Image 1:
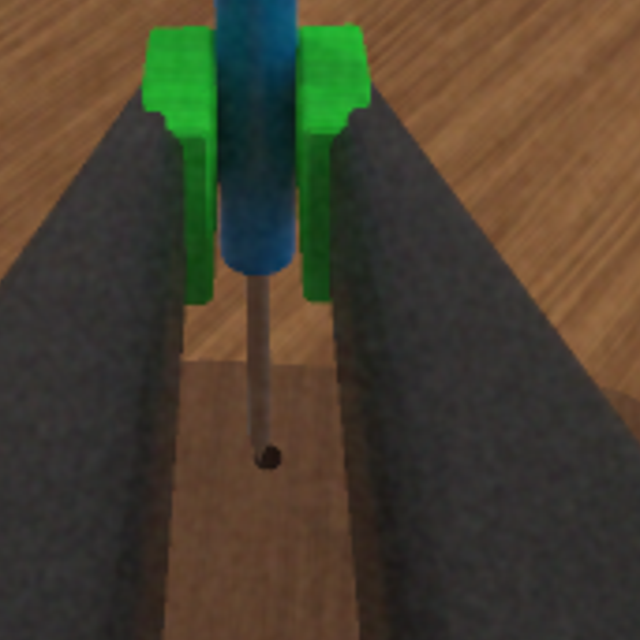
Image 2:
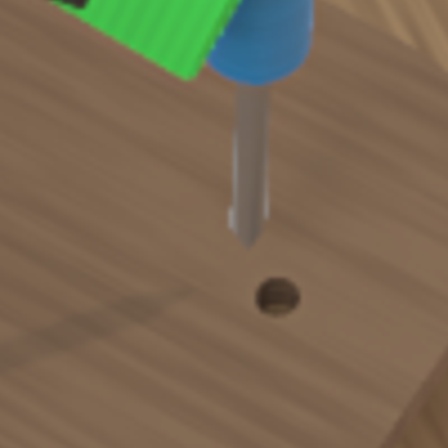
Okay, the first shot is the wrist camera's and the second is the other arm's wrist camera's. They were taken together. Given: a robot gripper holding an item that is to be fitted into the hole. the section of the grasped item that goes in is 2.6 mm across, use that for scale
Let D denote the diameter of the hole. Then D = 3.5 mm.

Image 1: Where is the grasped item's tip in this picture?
(259, 458)
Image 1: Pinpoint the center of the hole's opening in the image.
(267, 457)
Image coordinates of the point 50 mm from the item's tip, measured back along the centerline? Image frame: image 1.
(256, 112)
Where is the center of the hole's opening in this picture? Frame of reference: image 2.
(277, 297)
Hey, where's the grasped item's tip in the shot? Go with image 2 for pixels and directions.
(247, 248)
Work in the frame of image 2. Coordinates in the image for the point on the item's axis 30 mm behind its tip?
(254, 49)
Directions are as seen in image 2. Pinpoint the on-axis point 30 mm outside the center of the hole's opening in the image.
(272, 98)
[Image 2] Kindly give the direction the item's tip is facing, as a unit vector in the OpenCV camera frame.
[-0.07, 0.48, 0.87]
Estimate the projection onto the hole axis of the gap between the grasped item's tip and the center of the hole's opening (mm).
3.9 mm
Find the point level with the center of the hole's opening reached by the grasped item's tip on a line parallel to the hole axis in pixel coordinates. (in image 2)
(248, 272)
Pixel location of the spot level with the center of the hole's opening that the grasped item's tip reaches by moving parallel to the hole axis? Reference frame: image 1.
(259, 480)
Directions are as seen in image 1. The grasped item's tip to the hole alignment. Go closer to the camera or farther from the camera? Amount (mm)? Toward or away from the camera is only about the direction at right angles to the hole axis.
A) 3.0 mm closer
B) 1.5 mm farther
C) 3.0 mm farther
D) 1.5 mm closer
C
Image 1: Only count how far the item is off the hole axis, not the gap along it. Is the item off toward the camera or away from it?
toward
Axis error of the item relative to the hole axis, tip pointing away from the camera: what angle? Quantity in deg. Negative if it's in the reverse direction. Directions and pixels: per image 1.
-2.3
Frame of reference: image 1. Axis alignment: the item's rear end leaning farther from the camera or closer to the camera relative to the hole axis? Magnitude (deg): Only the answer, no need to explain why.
Farther, 2.3°
